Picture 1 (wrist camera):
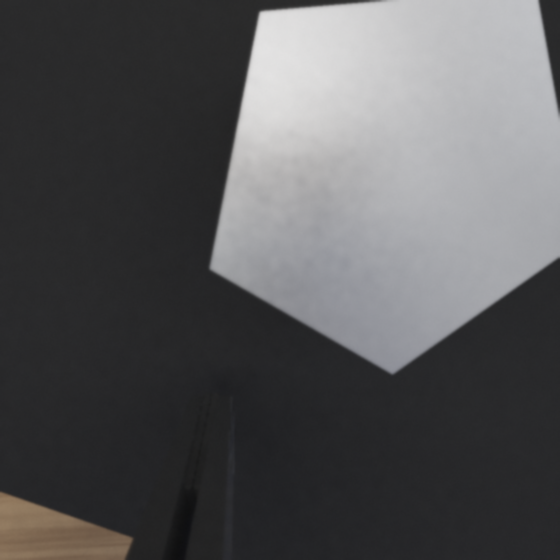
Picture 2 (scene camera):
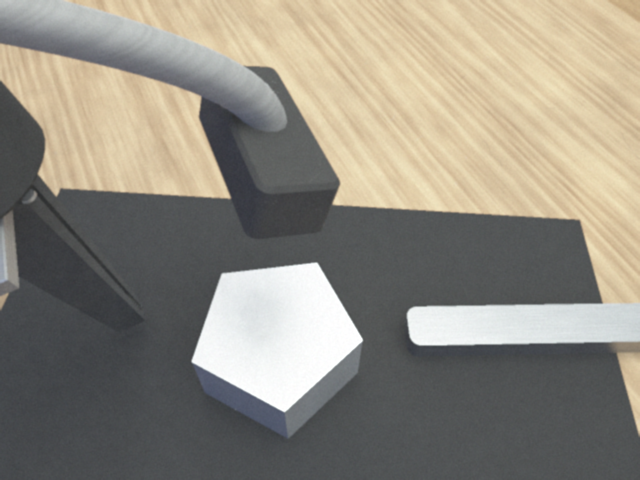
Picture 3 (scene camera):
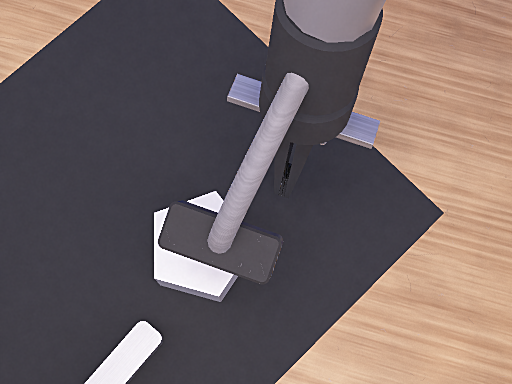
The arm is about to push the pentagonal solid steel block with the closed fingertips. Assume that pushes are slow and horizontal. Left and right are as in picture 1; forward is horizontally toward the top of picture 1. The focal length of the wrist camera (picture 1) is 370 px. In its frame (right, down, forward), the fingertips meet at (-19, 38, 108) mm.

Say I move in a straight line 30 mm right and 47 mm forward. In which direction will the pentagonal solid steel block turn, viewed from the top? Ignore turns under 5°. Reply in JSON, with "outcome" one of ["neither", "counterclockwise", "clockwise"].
{"outcome": "neither"}

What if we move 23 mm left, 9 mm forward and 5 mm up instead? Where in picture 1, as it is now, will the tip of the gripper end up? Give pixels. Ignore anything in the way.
(125, 392)

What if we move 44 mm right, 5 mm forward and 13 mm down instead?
(356, 368)

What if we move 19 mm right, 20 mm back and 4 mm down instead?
(278, 454)

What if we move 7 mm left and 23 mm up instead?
(165, 471)
